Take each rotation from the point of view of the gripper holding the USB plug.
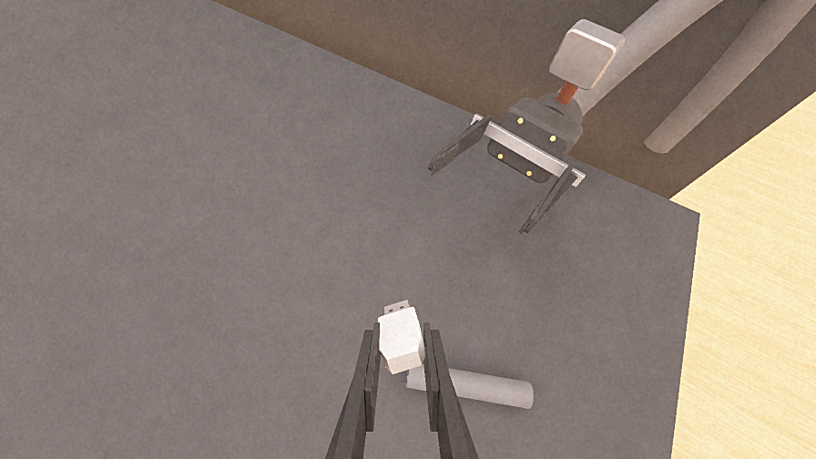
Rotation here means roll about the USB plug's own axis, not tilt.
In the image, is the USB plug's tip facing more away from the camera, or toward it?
away

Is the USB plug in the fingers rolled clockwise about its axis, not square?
no

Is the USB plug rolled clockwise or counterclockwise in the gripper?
counterclockwise
